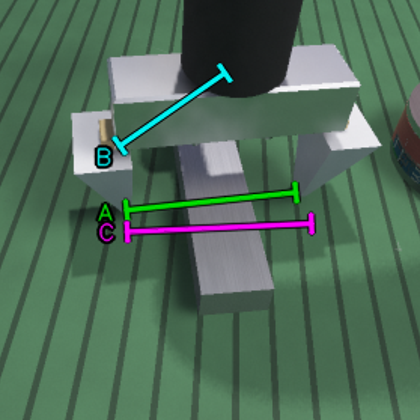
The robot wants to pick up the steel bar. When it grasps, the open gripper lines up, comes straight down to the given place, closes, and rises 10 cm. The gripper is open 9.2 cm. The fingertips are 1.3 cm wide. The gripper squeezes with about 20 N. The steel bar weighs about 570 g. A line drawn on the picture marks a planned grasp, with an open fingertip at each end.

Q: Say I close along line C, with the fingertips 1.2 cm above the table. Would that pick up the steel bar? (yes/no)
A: yes
